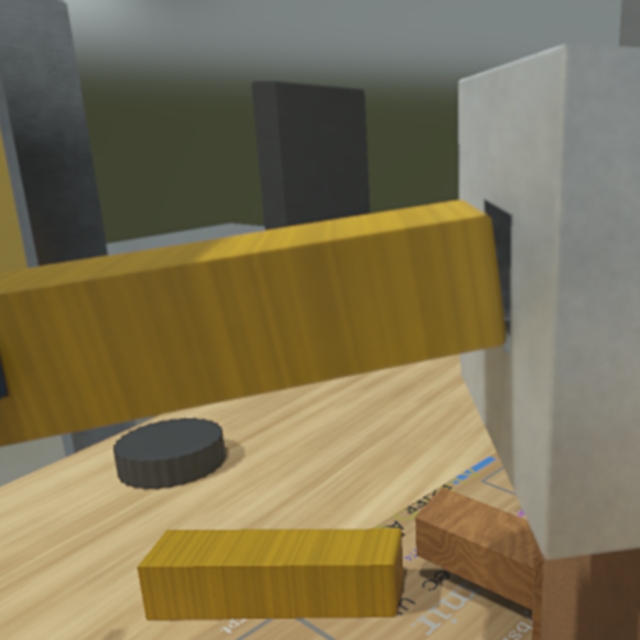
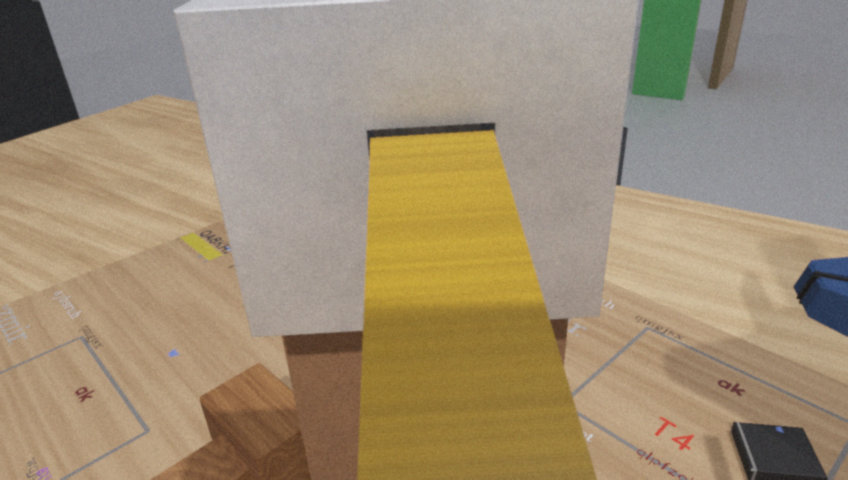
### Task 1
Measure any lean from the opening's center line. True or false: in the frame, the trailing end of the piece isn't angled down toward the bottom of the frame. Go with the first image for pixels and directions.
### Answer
False
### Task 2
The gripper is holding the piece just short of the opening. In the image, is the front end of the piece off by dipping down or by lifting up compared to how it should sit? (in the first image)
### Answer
up
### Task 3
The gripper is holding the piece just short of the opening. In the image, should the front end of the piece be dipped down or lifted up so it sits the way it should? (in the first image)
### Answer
down
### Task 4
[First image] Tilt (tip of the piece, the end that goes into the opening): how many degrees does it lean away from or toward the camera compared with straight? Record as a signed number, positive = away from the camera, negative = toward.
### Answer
-2°
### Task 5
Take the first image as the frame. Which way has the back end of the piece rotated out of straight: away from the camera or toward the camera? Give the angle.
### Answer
Away from the camera, 2°
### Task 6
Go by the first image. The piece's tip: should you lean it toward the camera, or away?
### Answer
away
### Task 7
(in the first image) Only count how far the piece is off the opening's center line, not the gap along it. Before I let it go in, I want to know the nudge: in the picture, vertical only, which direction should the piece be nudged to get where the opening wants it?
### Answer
Down
